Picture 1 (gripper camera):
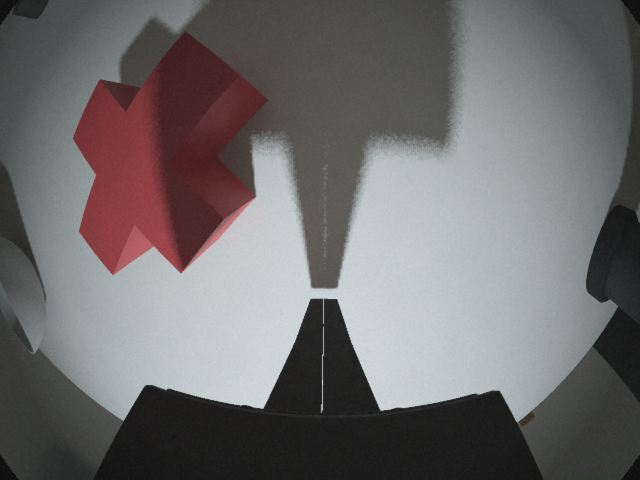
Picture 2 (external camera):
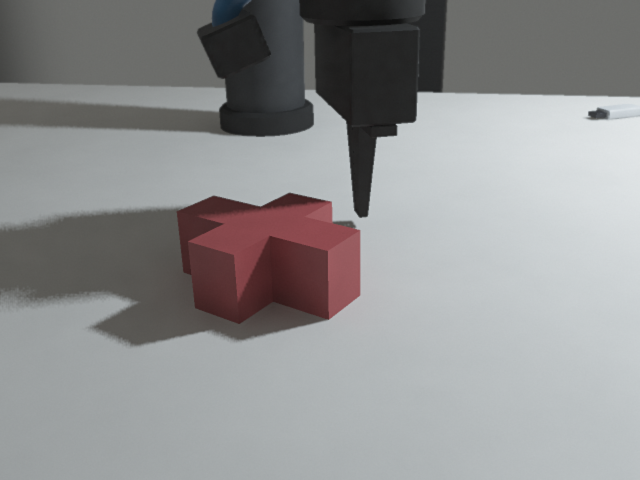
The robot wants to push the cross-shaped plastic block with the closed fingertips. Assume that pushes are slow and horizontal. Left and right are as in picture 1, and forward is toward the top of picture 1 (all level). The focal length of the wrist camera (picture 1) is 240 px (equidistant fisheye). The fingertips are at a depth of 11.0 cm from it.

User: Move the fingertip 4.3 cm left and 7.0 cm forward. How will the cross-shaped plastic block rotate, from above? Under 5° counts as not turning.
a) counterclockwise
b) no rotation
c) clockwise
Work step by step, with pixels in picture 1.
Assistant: The push goes from (323, 302) to (216, 149).
In picture 1, it goes mostly up.
The center of mass is at (156, 163). Projected to the push's height, it's at (172, 161).
The push's line passes right of the center of mass.
Pushing up, right of the center of mass, turns it counterclockwise.
Answer: a

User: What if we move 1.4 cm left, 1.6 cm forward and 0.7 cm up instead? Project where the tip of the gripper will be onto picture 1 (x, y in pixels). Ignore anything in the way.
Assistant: (288, 279)

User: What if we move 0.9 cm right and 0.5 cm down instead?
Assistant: (341, 296)

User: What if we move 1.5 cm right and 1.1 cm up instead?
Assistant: (357, 316)
